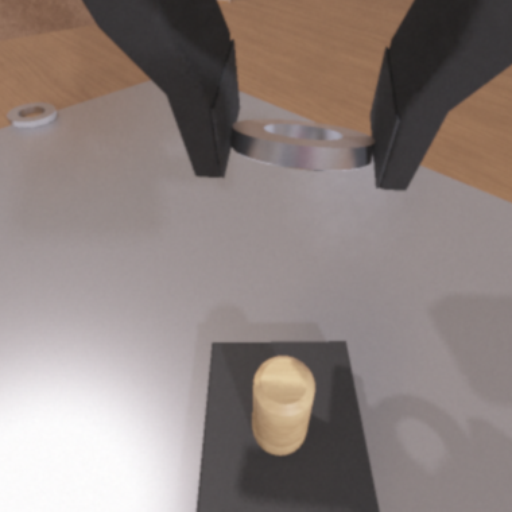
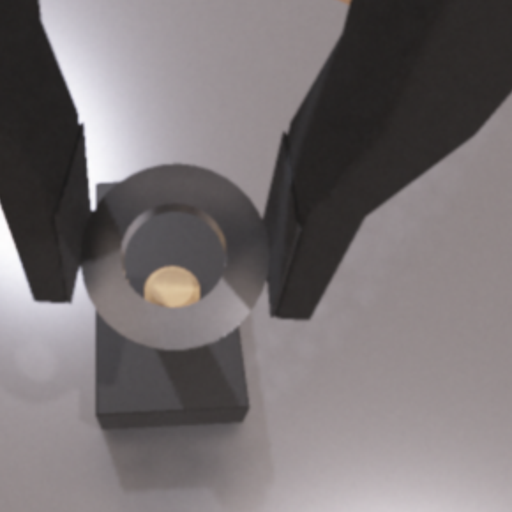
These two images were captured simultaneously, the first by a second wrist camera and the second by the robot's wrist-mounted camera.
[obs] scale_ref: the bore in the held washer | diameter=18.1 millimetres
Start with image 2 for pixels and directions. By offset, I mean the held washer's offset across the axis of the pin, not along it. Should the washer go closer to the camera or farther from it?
Farther

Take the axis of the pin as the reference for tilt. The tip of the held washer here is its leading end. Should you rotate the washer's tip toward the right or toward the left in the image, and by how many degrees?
Toward the left, 2°

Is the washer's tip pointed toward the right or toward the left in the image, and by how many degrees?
Toward the right, 2°

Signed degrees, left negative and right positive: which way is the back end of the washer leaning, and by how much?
-2°

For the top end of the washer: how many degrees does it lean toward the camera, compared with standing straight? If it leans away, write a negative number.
+19°

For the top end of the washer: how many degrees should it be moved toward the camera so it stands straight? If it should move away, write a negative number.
-19°

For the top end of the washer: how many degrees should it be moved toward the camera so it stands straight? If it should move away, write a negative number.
-19°
